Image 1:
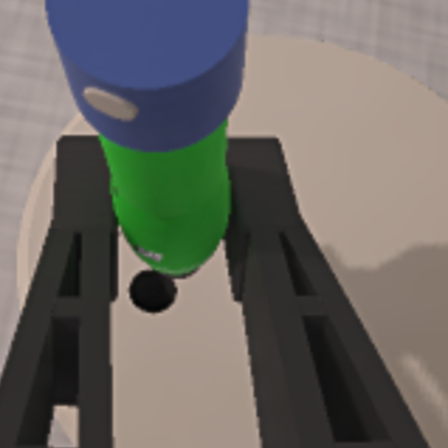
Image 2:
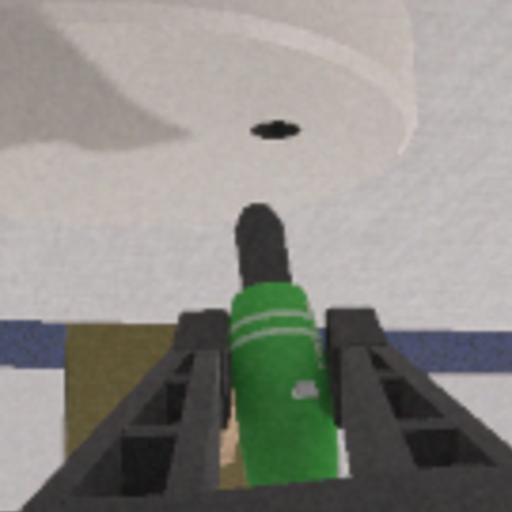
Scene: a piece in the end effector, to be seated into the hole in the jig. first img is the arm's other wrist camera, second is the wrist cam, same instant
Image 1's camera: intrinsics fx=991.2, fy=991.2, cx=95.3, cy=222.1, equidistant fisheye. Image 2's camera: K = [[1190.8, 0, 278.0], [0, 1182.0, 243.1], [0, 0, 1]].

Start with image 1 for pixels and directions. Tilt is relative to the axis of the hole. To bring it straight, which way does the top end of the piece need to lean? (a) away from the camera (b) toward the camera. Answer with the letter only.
a

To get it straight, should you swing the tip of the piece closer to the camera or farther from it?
closer

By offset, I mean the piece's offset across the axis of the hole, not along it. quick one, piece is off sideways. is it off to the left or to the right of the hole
to the right

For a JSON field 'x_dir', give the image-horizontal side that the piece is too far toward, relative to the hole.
right

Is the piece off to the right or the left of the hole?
It's off to the right.

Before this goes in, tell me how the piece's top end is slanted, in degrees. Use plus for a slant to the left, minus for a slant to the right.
+4°

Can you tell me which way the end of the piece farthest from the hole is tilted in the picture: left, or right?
Left
